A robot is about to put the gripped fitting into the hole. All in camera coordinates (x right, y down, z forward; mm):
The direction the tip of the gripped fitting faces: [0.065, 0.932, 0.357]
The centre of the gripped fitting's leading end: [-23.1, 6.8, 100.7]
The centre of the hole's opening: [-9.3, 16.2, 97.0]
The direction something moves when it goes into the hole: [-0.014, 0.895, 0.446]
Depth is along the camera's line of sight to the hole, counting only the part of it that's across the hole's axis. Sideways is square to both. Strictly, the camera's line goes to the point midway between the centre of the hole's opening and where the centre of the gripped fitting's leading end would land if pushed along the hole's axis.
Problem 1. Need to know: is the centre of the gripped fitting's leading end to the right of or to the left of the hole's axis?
left
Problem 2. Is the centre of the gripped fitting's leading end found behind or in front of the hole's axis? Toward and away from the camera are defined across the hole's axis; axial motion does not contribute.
behind
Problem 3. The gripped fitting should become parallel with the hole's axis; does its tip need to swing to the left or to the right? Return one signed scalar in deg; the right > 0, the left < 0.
-3
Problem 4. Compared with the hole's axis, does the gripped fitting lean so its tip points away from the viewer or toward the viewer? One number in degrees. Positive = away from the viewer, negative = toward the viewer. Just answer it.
-6
